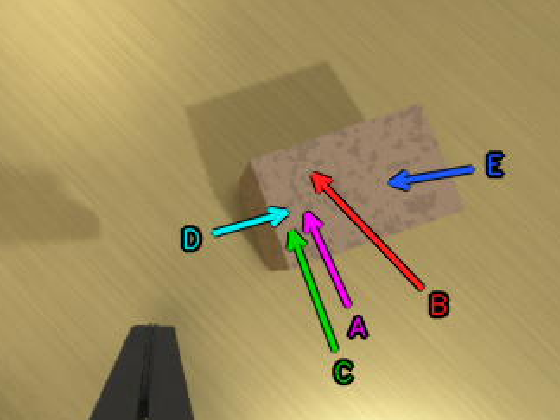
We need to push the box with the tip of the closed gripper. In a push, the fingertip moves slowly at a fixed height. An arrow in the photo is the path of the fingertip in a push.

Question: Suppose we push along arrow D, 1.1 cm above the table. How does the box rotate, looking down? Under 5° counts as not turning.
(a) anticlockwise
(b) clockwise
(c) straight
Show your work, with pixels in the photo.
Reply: The push goes from (214, 232) to (285, 212).
In the photo, it goes mostly right.
The center of mass is at (338, 194). Projected to the push's height, it's at (331, 198).
The push's line passes through the center of mass.
Pushing right, through the center of mass, slides it with almost no turn.
Answer: c
